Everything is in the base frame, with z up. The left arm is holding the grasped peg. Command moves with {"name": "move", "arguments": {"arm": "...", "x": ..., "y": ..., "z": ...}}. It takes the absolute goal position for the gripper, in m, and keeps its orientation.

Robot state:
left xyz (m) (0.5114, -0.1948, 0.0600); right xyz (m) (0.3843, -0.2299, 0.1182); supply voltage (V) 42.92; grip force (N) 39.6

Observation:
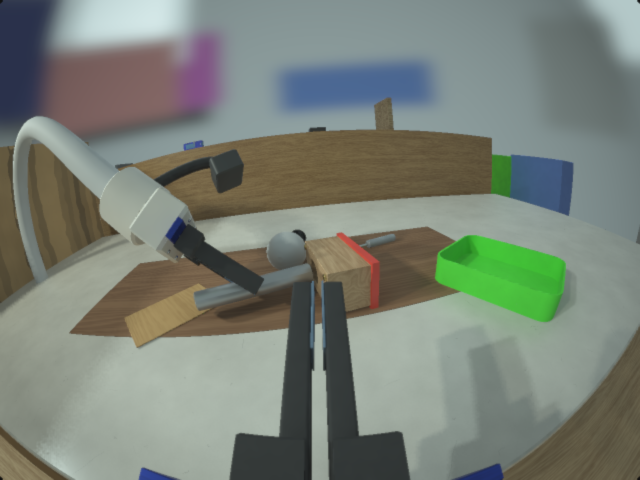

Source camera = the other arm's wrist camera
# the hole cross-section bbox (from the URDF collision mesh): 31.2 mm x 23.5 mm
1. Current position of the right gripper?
(0.3843, -0.2299, 0.1182)
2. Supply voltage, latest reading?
42.92 V
